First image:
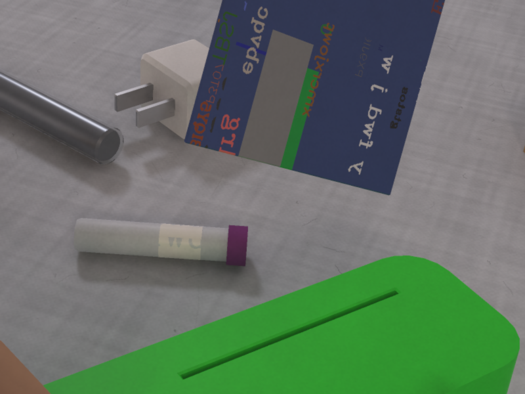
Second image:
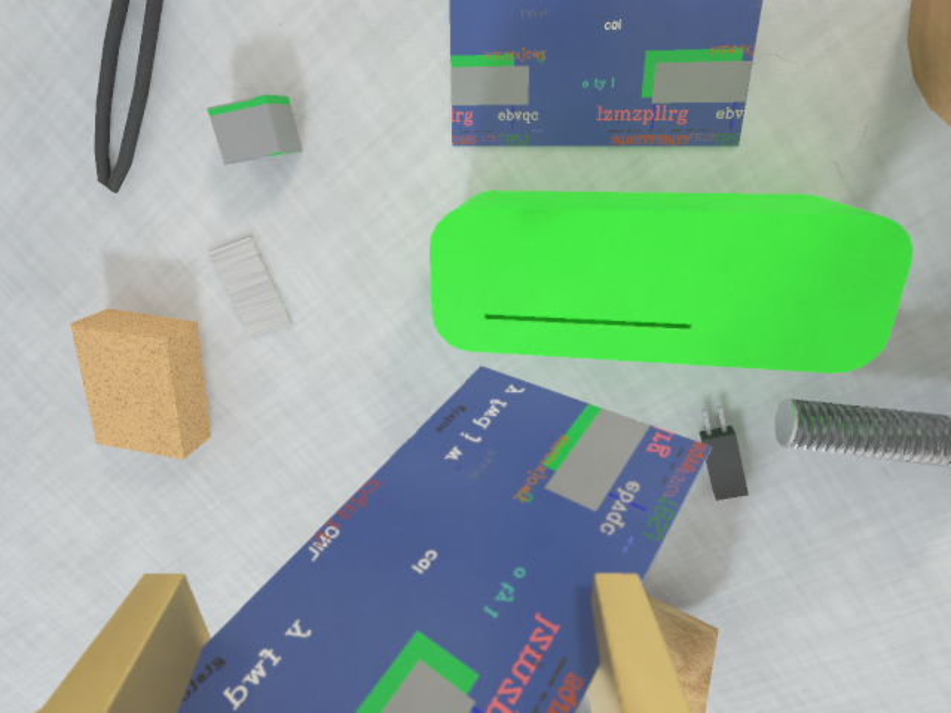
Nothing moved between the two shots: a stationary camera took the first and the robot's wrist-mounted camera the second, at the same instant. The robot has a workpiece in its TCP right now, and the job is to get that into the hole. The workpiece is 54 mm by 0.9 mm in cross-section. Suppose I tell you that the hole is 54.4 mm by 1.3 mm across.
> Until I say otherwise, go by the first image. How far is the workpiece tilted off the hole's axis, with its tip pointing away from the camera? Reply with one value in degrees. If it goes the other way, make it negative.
-31.8
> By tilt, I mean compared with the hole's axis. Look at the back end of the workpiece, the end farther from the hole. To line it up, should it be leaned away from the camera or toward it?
Toward it
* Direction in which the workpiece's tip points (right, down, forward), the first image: [-0.27, 0.96, 0.05]
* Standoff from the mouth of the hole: 36.0 mm
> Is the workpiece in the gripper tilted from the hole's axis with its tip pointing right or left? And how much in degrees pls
9.2 degrees left
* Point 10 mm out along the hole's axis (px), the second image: (584, 334)
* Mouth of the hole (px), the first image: (296, 330)
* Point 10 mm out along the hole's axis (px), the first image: (300, 293)
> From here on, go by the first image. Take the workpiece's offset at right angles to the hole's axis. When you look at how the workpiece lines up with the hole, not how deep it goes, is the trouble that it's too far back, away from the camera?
Yes
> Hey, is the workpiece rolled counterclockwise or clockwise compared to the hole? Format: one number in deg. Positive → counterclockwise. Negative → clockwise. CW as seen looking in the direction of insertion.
+1.5
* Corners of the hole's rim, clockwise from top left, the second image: (488, 315), (687, 324), (686, 329), (488, 319)
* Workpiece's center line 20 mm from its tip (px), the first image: (323, 70)
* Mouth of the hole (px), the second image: (584, 322)
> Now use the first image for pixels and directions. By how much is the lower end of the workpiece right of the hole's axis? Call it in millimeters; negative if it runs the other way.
-3.5
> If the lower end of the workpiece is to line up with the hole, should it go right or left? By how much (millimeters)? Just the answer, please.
3.5 mm right
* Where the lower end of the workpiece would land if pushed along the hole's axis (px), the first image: (281, 313)
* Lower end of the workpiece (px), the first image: (295, 171)
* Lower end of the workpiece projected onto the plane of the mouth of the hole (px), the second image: (582, 342)
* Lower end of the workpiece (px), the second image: (582, 402)
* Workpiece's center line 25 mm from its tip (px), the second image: (520, 483)
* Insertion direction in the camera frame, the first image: [-0.07, 0.82, 0.56]
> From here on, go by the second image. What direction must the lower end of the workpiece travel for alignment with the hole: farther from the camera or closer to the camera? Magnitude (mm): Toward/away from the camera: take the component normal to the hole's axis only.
5.9 mm closer
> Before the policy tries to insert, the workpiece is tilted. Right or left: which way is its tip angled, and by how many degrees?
Right, 28.2 degrees
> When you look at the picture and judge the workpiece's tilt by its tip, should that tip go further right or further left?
The tip should go further left.
